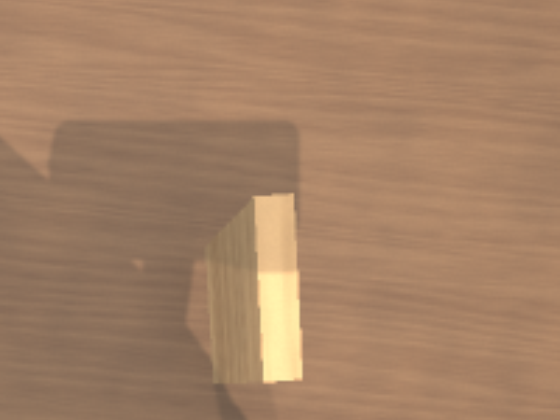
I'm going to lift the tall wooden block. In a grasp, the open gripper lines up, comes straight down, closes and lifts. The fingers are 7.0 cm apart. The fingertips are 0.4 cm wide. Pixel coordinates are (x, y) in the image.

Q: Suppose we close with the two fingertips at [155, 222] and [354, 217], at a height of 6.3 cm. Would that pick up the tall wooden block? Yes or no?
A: Yes
